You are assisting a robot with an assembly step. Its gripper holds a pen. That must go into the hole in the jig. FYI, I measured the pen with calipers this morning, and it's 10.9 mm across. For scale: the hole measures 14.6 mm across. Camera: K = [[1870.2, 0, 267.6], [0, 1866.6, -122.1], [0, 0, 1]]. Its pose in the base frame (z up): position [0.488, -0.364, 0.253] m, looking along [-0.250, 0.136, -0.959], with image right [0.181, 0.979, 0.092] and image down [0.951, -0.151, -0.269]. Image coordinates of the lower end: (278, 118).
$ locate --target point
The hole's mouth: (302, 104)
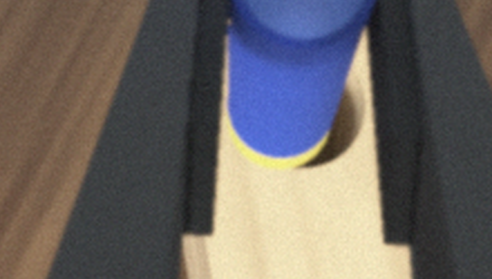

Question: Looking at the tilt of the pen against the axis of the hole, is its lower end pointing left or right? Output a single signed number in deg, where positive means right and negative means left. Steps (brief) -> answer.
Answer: Lower end at (278, 118)
50 mm back along its center line: (296, 18)
If it were straight, that would be at (339, 28)
The difference has a component of 42.4 px left
At about 12.37 px/mm, that's 42.4 / 12.37 = 3.4 mm
Its rear end leans asin(3.4 / 50) = 4° that way, so its lower end points right
Final answer: 4

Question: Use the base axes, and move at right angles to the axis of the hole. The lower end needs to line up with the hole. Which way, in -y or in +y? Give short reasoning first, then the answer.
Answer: Move right ≈ 4.1 mm, along [0.18, 0.98, 0.00]
Move down in the image ≈ -3.7 mm, along [0.98, -0.18, 0.00]
y: 4.1 × 0.98 + -3.7 × -0.18 = 4.7 mm
Final answer: +y

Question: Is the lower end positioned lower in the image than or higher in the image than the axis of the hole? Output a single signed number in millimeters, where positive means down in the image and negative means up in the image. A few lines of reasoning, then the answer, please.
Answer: Lower end at (278, 118), hole at (302, 104)
Gap along the axis ≈ 14.0 mm
Pushed straight in, it lands at (266, 136)
Its miss has a component of 32.8 px down in the image
Scale that way ≈ 8.77 px/mm
Offset = 32.8 / 8.77 = 3.7 mm
Final answer: 3.7

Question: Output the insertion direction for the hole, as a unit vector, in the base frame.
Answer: [0.00, 0.00, -1.00]

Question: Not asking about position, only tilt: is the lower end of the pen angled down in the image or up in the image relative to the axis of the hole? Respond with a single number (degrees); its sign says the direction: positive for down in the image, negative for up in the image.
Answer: 1

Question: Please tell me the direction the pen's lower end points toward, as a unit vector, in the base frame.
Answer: [0.03, 0.06, -1.00]
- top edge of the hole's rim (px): (301, 41)
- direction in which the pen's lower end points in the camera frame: [-0.02, 0.29, 0.96]
